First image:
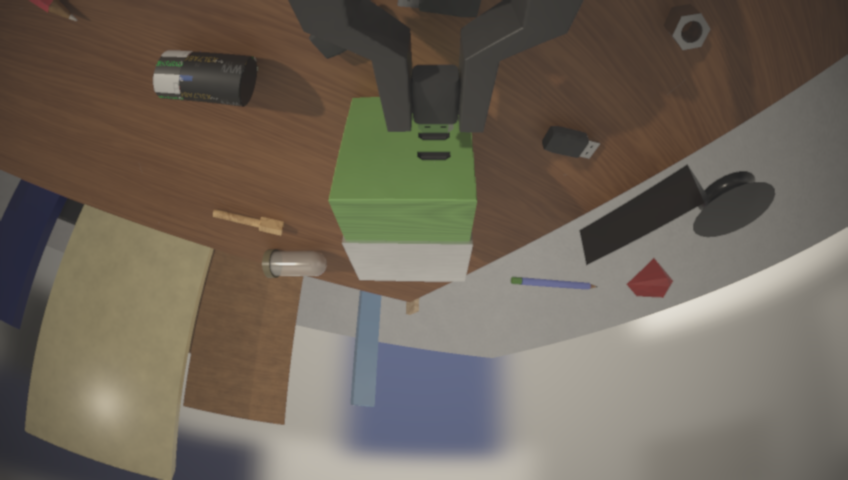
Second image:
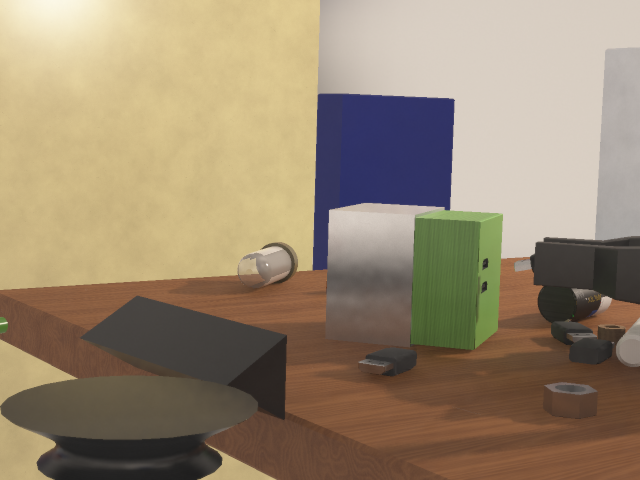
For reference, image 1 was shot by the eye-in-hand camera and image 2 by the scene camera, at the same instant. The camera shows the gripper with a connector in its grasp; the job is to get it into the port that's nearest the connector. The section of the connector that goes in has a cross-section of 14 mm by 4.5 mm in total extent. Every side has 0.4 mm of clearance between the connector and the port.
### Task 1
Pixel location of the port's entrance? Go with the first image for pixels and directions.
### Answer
(433, 155)
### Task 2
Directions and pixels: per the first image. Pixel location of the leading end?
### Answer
(435, 128)
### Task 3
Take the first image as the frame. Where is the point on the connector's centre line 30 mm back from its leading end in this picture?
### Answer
(435, 79)
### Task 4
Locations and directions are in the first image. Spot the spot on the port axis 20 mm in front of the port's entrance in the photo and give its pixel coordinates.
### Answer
(433, 121)
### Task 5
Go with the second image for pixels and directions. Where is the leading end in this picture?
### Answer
(516, 266)
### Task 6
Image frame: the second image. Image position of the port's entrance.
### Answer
(485, 263)
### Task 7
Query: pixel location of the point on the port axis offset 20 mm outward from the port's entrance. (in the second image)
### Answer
(523, 266)
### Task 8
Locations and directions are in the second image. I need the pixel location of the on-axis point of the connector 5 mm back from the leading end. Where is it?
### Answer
(525, 264)
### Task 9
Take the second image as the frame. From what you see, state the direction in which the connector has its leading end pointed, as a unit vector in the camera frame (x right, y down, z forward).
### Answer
[-0.92, 0.17, 0.35]
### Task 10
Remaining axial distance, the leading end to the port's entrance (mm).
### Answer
17 mm
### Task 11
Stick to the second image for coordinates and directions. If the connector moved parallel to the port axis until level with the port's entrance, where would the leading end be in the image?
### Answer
(485, 263)
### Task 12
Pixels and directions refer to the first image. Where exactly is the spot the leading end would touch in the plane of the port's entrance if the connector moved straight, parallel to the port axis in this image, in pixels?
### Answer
(435, 155)
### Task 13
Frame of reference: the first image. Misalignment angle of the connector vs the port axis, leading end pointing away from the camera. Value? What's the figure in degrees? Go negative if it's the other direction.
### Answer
+14
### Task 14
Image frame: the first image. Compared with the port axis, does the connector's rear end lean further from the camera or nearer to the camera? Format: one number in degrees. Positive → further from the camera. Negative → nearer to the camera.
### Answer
-14
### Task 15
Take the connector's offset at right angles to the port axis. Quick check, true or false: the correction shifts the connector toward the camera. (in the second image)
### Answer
False
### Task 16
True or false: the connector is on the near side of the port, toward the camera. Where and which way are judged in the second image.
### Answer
True
